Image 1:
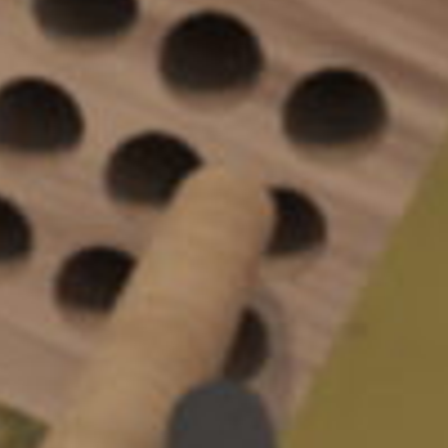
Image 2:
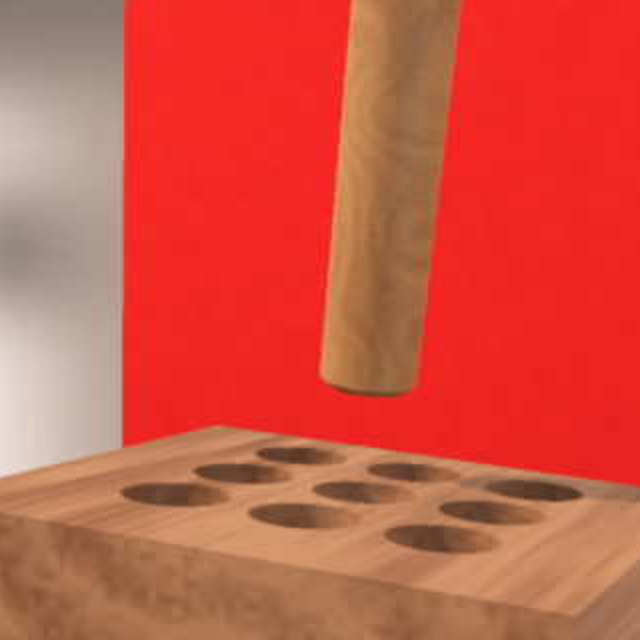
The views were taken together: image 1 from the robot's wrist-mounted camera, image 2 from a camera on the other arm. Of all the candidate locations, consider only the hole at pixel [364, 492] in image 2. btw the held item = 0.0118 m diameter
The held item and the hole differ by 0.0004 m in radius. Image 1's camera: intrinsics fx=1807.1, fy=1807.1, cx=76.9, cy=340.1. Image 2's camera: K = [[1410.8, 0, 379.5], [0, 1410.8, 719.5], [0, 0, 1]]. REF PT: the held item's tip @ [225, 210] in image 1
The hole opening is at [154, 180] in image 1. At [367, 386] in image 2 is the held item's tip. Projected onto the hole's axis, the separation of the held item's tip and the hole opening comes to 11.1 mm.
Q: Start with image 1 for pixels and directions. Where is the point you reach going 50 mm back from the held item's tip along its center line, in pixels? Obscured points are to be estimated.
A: [134, 409]
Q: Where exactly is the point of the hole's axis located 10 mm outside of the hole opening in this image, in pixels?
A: [148, 208]
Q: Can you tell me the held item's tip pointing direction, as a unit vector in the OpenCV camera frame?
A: [0.24, -0.42, 0.87]
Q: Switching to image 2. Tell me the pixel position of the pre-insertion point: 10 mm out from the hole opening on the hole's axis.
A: [370, 407]
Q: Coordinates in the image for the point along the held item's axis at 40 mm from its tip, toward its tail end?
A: [404, 23]
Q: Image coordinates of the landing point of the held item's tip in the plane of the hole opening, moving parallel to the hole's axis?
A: [361, 477]
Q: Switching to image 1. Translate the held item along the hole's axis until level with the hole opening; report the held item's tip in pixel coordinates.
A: [228, 179]
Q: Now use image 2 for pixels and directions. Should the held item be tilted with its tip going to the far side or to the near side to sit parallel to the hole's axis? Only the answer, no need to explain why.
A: Near side
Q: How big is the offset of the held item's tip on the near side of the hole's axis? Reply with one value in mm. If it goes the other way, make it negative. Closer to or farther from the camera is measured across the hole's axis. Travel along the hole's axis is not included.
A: -9
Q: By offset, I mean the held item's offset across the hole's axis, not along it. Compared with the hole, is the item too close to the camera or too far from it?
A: Too far
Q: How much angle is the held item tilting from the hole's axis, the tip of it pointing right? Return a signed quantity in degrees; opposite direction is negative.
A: -2
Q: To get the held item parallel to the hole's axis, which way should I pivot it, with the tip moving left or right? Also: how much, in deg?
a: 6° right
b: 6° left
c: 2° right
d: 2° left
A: c
